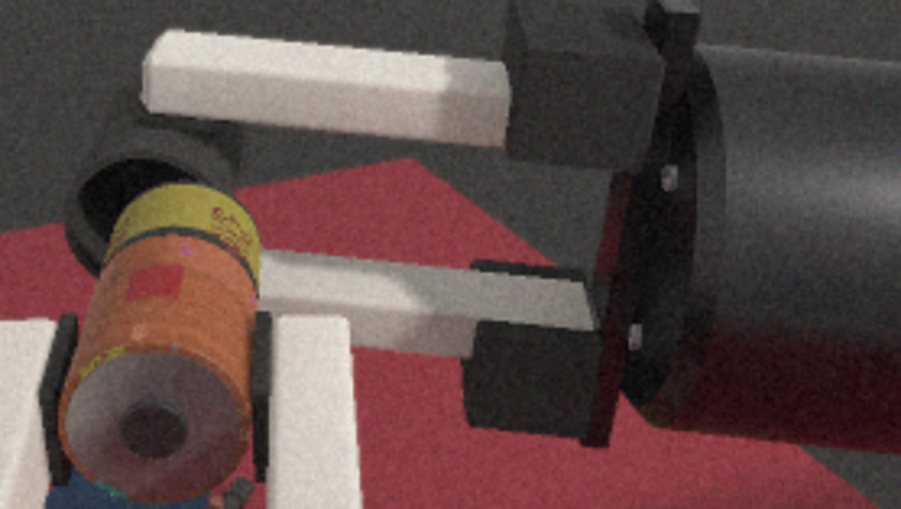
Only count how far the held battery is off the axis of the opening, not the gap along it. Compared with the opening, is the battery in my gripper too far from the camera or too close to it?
It's too close to the camera.
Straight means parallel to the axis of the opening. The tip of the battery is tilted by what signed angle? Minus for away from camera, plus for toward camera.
-2°
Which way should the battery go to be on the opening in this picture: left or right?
left
